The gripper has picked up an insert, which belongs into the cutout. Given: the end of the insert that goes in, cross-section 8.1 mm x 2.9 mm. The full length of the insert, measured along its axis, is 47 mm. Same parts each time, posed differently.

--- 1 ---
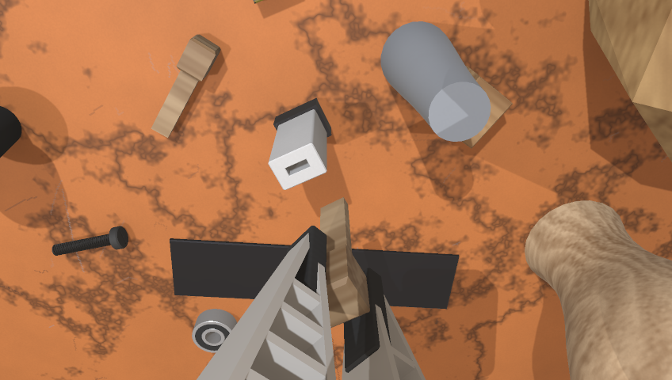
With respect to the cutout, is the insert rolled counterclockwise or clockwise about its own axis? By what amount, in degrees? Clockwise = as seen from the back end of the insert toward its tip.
counterclockwise, 3°

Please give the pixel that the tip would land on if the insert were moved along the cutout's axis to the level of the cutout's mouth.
(333, 167)

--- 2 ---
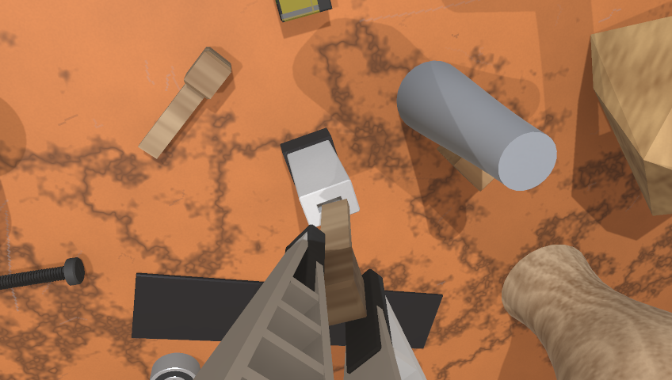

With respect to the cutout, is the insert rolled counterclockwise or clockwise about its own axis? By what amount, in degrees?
0°

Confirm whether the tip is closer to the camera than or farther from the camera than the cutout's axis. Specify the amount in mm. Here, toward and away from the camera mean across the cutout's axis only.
closer, 4.4 mm

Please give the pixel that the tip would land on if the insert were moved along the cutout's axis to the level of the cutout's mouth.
(329, 192)

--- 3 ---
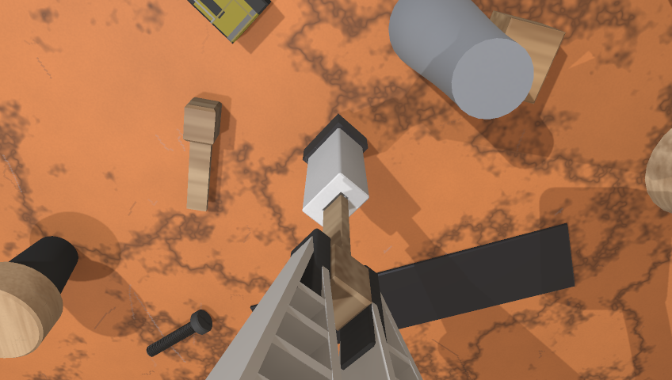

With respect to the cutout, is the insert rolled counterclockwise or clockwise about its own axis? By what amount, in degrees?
0°

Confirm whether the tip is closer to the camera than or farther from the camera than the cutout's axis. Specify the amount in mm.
0.0 mm

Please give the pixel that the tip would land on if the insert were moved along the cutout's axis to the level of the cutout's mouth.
(335, 204)

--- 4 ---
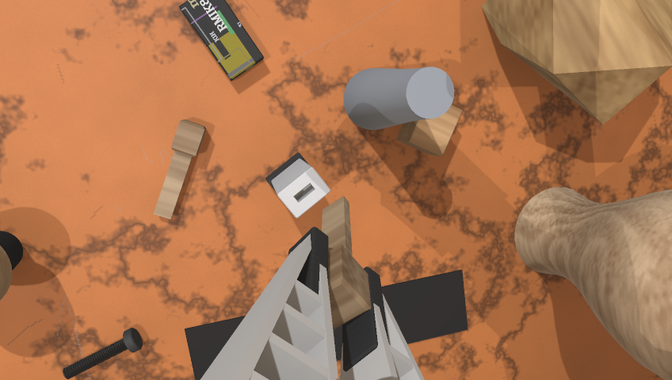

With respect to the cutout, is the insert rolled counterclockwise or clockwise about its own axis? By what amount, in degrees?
0°

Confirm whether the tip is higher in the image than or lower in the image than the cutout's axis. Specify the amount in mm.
higher, 3.1 mm

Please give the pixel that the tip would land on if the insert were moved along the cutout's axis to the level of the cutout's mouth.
(313, 185)

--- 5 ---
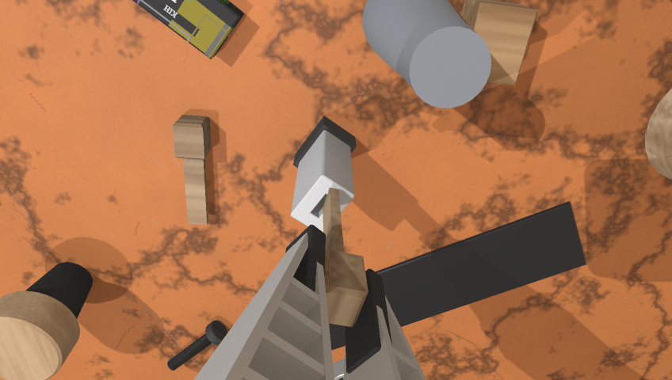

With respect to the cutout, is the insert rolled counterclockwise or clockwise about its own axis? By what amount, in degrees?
counterclockwise, 21°

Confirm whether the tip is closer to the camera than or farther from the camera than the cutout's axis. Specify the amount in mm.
closer, 3.7 mm

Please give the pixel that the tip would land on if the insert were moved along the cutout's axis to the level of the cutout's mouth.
(330, 196)

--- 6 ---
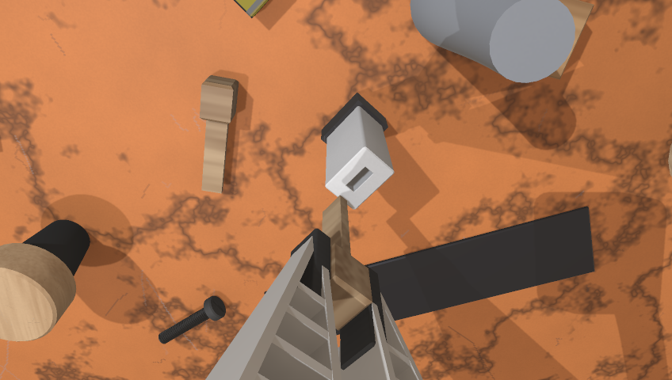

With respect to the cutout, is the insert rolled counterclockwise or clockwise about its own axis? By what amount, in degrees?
0°

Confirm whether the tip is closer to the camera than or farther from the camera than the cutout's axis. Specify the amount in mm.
farther, 8.2 mm

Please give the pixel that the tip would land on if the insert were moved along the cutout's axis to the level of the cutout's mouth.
(334, 204)

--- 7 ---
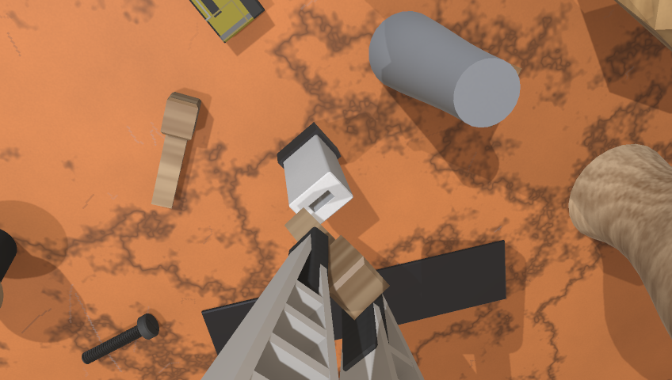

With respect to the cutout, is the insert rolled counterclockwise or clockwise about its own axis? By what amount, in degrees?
clockwise, 3°

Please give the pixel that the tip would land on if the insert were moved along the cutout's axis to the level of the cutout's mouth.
(294, 205)
